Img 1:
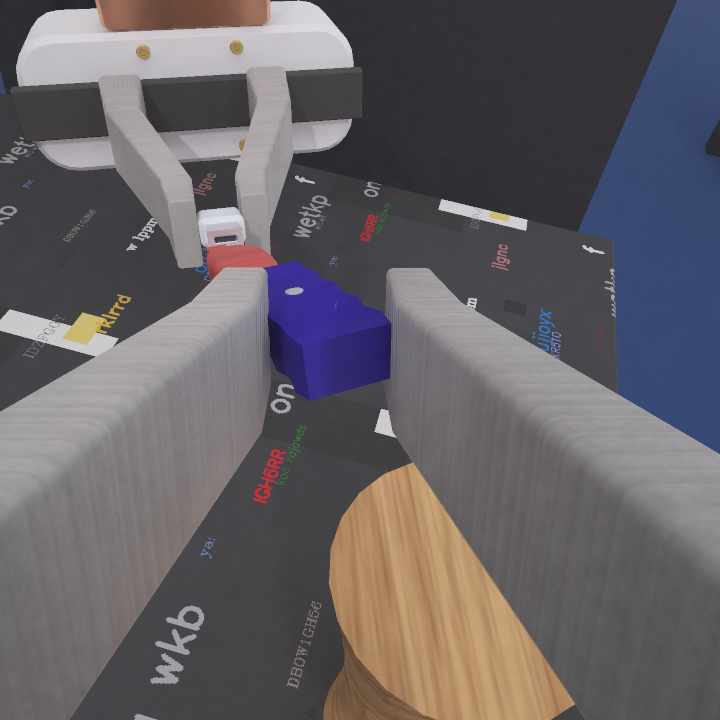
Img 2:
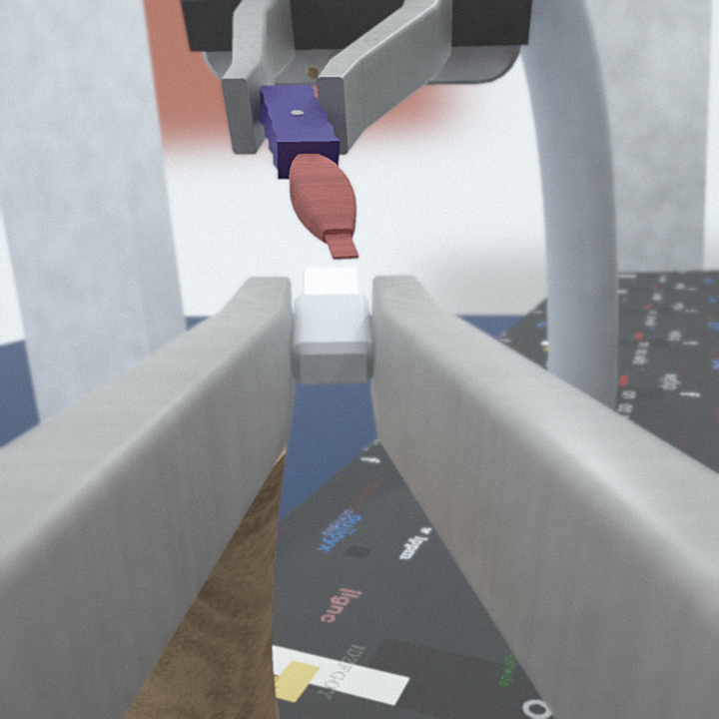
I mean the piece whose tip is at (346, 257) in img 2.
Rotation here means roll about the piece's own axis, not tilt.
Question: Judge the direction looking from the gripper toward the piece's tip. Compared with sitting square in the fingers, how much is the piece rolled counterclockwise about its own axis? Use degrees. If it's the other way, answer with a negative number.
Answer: 7

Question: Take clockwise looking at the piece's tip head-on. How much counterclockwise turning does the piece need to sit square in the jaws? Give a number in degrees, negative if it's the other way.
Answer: 7

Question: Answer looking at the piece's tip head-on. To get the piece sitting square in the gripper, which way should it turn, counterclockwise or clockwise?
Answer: Counterclockwise

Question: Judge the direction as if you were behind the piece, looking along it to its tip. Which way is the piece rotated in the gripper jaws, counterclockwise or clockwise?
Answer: Counterclockwise
